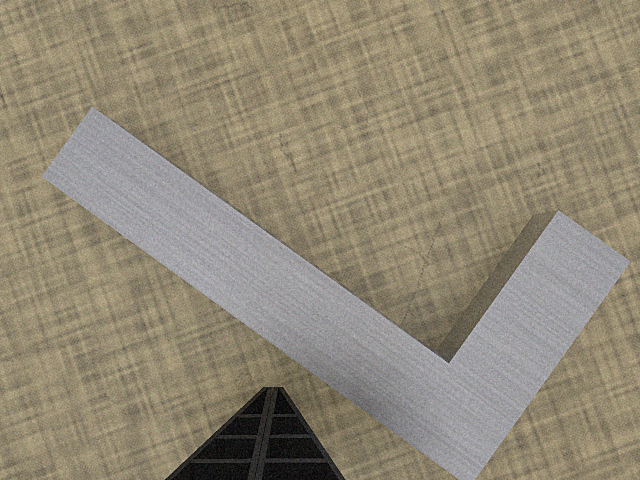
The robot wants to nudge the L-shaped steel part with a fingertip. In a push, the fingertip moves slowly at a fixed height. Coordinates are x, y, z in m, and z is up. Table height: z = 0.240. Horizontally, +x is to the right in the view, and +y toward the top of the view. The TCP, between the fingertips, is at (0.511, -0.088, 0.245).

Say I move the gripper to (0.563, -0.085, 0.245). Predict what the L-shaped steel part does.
It slides, and turns counterclockwise by about 10° (seen from above).

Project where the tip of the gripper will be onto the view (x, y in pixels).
(442, 398)

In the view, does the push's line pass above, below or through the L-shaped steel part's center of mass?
Below it
